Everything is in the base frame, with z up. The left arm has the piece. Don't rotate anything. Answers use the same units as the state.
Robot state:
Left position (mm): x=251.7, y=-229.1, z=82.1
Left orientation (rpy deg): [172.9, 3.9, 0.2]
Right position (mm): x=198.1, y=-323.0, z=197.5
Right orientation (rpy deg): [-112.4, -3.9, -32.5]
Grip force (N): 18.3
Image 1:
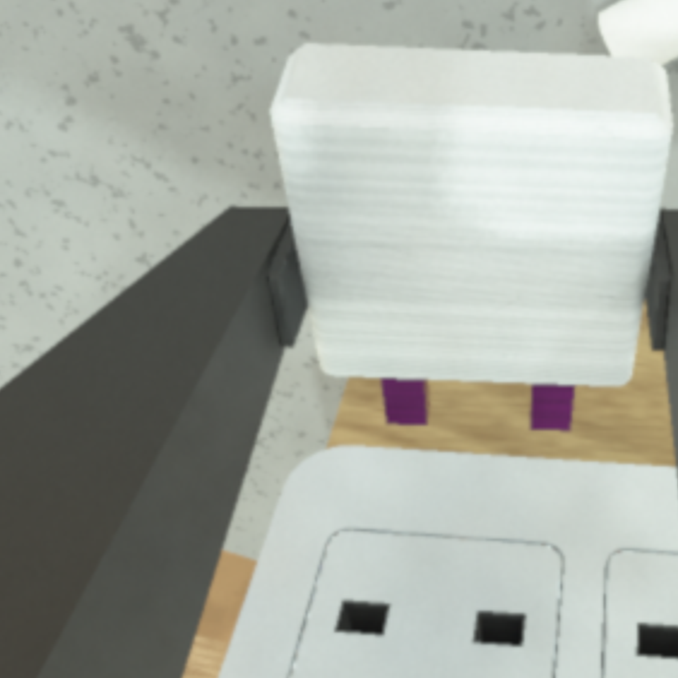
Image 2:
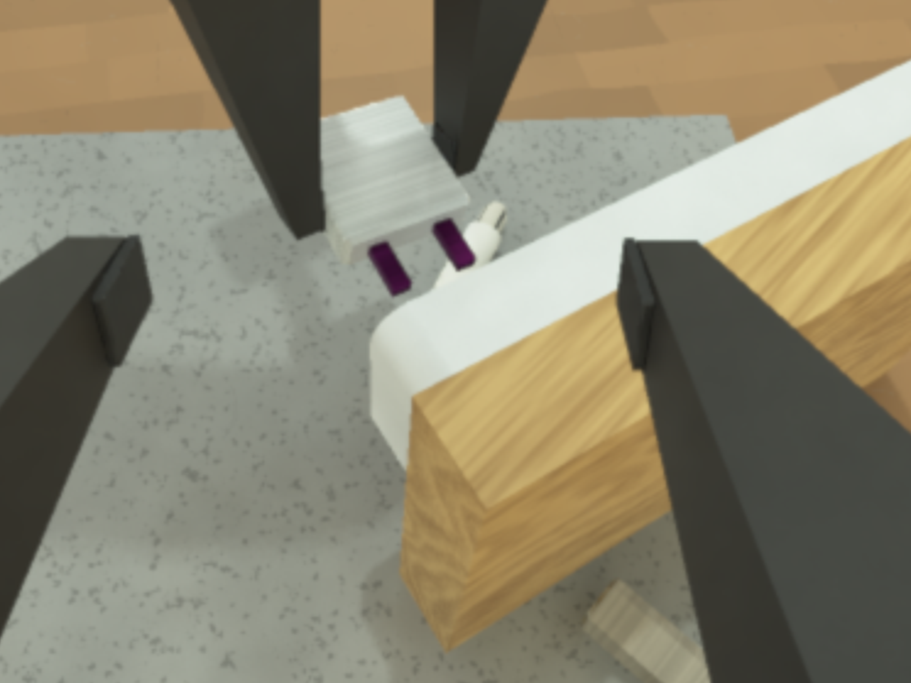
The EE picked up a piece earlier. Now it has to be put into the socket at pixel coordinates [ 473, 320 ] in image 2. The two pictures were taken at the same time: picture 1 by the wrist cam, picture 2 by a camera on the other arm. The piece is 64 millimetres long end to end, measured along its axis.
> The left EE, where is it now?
x=251.7, y=-229.1, z=82.1
